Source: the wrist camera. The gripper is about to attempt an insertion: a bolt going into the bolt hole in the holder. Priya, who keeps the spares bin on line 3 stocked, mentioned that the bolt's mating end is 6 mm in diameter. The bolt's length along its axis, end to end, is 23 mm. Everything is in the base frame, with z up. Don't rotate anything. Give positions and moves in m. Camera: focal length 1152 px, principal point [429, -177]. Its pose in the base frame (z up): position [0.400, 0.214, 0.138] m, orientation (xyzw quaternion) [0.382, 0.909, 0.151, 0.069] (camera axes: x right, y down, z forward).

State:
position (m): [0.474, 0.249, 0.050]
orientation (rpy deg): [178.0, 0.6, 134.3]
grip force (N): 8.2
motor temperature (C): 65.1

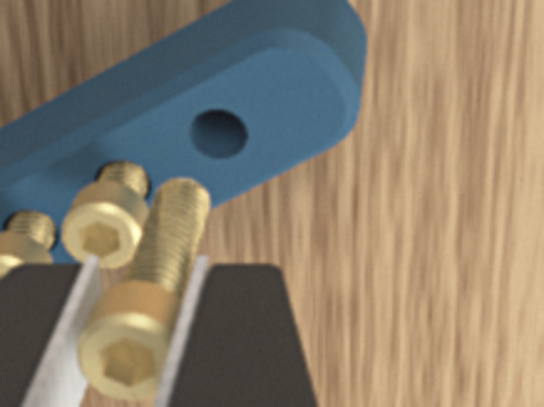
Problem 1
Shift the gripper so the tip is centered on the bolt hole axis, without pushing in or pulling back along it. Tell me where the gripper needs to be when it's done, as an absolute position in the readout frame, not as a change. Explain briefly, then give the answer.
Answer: Now at [0.474, 0.249, 0.050]
Move by [0.004, 0.003, 0.000]
x: 0.474 + 0.004 = 0.478
y: 0.249 + 0.003 = 0.252
z: 0.050 + 0.000 = 0.050
Answer: [0.478, 0.252, 0.050]
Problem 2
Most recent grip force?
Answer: 8.2 N
